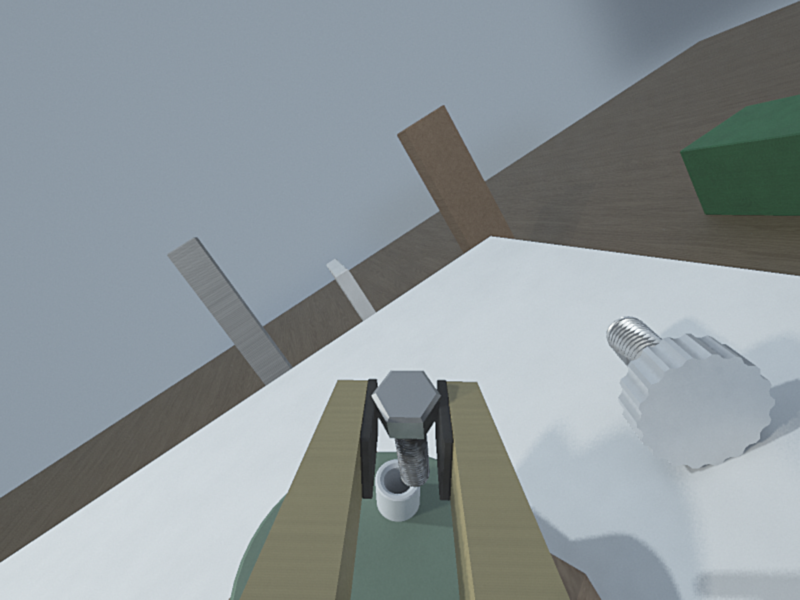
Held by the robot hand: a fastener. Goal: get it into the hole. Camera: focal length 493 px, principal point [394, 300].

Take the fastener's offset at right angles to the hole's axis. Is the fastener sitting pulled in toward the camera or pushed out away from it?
Pulled in toward the camera, 4 mm.
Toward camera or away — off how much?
4 mm toward the camera.
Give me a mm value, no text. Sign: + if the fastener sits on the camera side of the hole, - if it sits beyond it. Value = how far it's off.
4
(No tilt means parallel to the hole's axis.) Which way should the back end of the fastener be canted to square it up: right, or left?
It should be canted right.
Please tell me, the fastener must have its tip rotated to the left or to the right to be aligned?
To the left.
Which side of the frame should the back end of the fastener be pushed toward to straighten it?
Right
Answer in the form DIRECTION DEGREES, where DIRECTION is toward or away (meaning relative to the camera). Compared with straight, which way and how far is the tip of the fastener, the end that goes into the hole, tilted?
away 7.0
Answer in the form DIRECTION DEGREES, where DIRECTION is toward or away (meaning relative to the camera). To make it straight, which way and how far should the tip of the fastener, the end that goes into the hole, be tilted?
toward 7.0
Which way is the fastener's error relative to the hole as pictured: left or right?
Right
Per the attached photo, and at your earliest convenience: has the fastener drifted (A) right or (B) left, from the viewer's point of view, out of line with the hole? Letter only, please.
A
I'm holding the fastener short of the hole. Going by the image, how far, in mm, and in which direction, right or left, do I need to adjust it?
5 mm, left
